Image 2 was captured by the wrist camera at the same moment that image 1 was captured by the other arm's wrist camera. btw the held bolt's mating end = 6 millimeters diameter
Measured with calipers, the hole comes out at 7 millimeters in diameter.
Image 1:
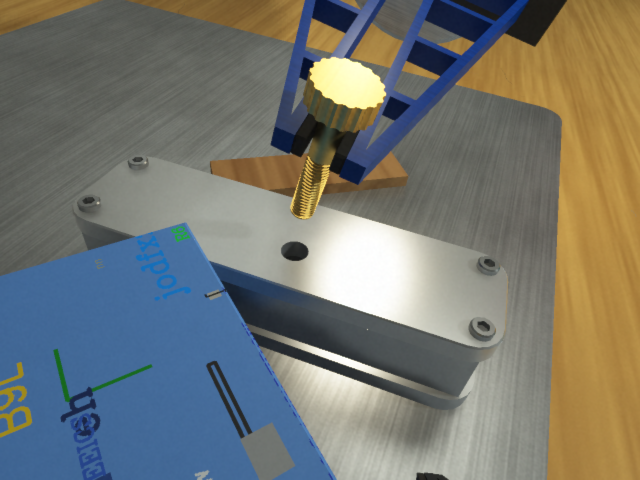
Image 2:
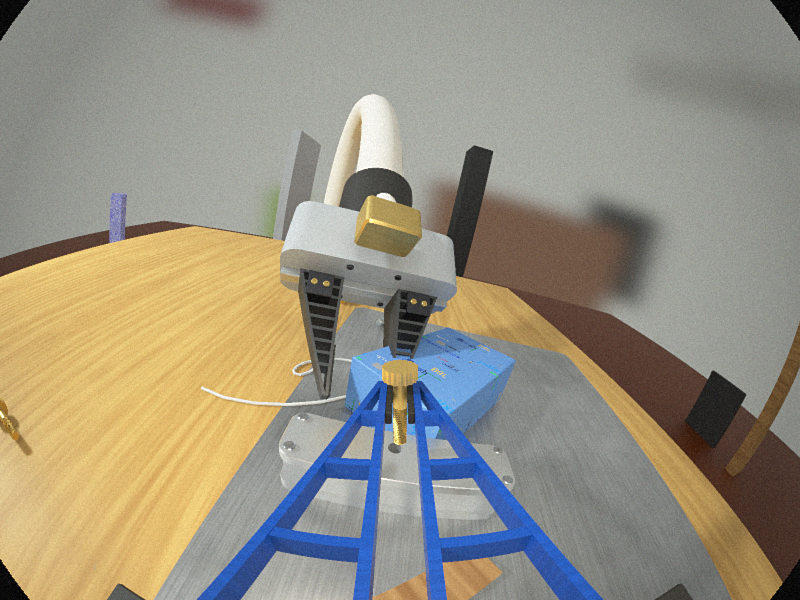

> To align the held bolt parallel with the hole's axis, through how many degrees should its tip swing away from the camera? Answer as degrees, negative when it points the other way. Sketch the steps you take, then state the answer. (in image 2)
Tip at (399, 441)
30 mm back along its center line: (399, 382)
If it were straight, that would be at (416, 388)
The difference has a component of 3.2 px further from the camera
At about 1.35 px/mm, that's 3.2 / 1.35 = 2.4 mm
Its upper end leans asin(2.4 / 30) = 5° that way, so its tip points nearer to the camera
Final answer: 5
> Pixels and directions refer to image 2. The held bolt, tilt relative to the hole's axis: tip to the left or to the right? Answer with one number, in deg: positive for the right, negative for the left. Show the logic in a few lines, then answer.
Tip at (399, 441)
30 mm back along its center line: (399, 382)
If it were straight, that would be at (416, 388)
The difference has a component of 17.4 px to the left
At about 2.51 px/mm, that's 17.4 / 2.51 = 6.9 mm
Its upper end leans asin(6.9 / 30) = 13° that way, so its tip points to the right
Final answer: 13
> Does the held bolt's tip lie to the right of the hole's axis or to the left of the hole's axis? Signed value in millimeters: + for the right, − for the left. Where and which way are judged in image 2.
1.2
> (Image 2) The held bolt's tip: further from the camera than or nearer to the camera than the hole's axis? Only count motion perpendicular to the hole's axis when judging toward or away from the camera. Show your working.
Image 2: tip at (399, 441), hole at (395, 448)
Image 1: tip at (301, 210), hole at (294, 251)
Let g be the gap along the axis, d the offset away from image 2's camera, and s the offset to the right in image 2
s ≈ 1.2 mm
In image 2 it looks 3.7 mm out along the axis: 0.7 g + 0.71 d = 3.7
In image 1 it looks 9.9 mm out along the axis: 0.71 g - 0.62 d + 0.33 s = 9.9
Solving: g = 9.6 mm, d = -4.3 mm
Final answer: Nearer
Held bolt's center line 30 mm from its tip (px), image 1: (336, 113)
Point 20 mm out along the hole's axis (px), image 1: (299, 186)
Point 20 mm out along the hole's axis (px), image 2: (404, 418)
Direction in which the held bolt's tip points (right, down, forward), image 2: [0.00, 0.98, 0.18]
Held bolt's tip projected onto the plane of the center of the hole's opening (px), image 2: (395, 454)
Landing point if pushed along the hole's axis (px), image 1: (299, 239)
